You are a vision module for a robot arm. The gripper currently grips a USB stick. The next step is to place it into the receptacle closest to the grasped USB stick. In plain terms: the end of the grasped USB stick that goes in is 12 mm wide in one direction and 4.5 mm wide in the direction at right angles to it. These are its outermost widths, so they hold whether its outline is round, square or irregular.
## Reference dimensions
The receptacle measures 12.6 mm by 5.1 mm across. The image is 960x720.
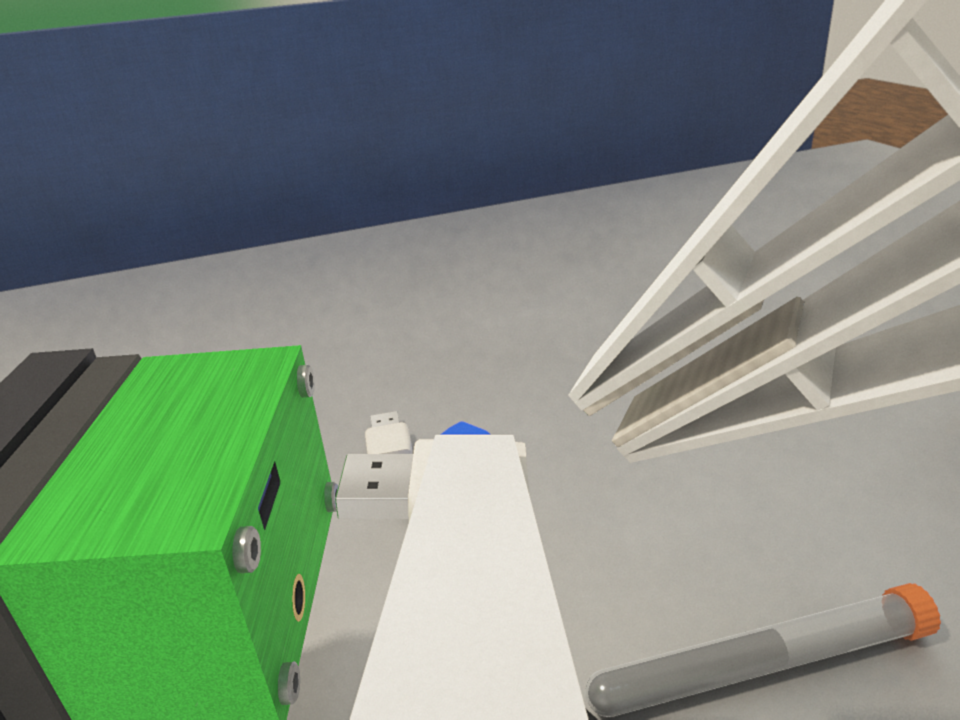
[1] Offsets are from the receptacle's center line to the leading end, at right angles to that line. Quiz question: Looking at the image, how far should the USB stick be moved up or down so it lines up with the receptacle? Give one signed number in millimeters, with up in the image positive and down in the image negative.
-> -0.6 mm

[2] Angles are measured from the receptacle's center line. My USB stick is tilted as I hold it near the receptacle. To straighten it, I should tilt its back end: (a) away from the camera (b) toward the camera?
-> b

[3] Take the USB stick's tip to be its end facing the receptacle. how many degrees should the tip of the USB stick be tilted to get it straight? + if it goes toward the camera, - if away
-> -2°

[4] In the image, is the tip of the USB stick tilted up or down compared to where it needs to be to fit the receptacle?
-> up
